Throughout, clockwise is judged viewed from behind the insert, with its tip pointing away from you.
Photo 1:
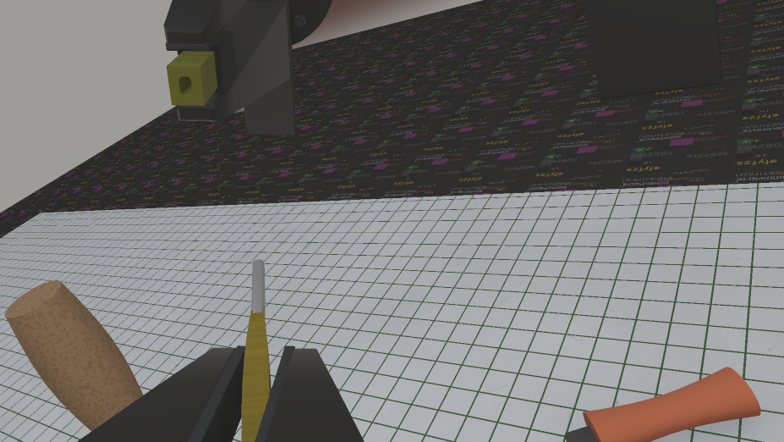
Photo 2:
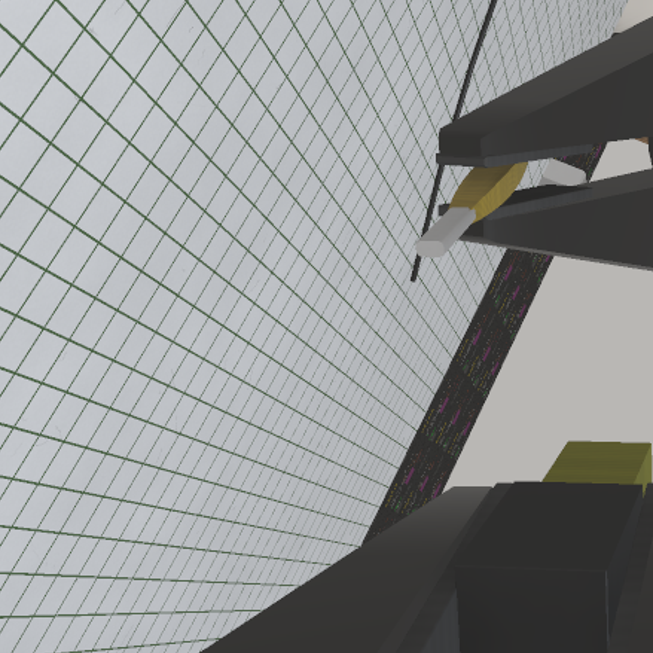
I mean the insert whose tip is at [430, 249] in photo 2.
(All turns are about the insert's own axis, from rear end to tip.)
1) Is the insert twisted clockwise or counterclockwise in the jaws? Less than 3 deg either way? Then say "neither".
neither
